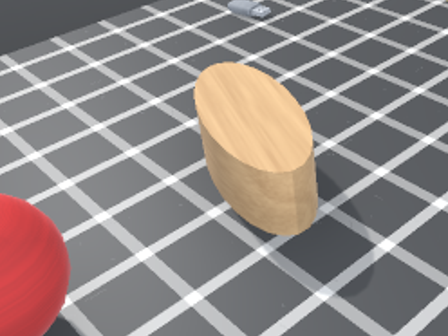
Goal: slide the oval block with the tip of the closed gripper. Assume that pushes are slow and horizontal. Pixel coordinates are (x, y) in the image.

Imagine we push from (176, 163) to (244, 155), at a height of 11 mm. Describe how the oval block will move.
It slides along with almost no turn.
